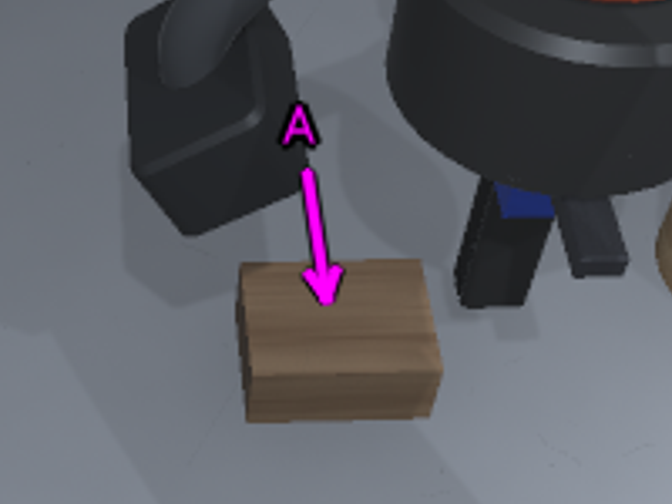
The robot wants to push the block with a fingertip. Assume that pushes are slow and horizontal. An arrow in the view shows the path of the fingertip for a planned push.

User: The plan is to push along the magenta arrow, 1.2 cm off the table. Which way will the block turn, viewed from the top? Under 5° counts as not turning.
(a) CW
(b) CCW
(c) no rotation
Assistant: c
